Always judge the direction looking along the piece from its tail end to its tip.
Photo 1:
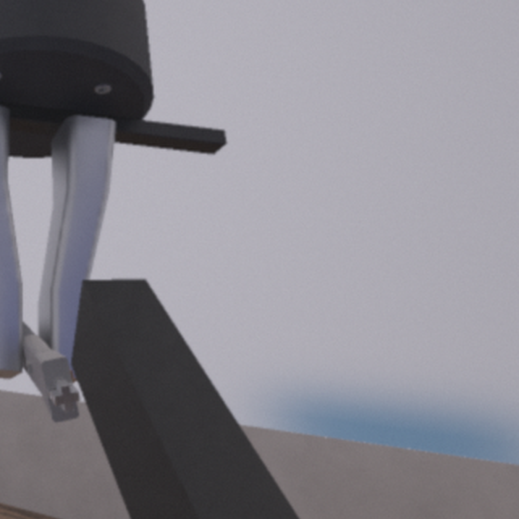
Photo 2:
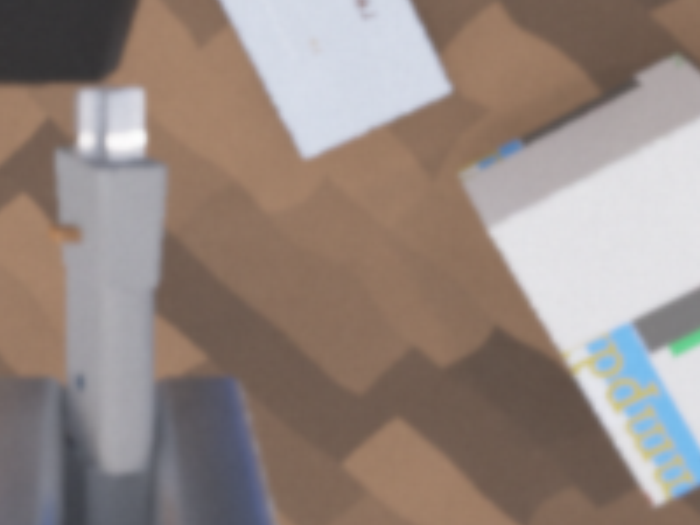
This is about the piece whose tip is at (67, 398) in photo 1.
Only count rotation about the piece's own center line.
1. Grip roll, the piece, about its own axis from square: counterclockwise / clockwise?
Clockwise
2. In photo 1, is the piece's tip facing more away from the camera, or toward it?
Toward
